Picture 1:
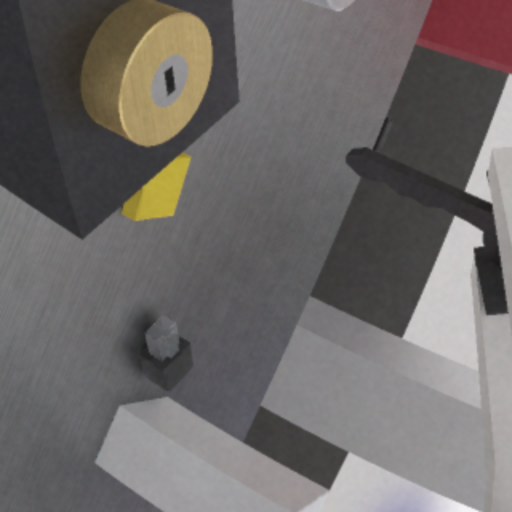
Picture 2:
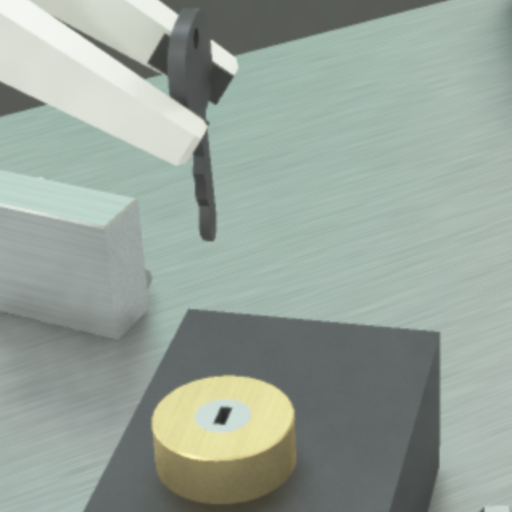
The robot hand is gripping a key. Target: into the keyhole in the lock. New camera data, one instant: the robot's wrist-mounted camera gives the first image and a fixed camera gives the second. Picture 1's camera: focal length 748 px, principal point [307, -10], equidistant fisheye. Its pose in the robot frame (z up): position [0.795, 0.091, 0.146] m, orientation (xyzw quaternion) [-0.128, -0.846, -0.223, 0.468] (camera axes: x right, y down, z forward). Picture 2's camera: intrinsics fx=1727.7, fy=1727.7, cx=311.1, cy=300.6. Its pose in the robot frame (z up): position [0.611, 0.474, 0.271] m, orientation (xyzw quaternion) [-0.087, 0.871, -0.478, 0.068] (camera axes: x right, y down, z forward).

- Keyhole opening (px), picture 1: [169, 81]
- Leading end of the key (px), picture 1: [348, 155]
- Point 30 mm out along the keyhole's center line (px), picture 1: [285, 129]
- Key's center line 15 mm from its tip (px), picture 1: [419, 188]
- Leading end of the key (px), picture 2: [209, 238]
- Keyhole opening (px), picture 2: [222, 415]
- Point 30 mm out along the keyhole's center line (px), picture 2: [213, 297]
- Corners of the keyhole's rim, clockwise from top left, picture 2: [220, 406], [233, 407], [225, 425], [212, 424]
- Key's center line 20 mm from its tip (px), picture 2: [200, 154]
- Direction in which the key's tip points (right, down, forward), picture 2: [0.05, 0.80, 0.60]
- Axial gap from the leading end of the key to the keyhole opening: 44.1 mm
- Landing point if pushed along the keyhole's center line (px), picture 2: [223, 416]
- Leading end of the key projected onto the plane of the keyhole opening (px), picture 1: [170, 81]

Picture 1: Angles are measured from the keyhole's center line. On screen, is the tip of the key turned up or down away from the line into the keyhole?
up

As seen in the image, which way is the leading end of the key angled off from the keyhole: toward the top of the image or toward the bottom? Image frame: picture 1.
top

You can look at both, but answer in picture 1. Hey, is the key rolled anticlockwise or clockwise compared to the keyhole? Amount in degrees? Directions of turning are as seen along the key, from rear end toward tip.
2.5° anticlockwise

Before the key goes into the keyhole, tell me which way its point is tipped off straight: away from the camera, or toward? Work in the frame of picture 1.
Toward
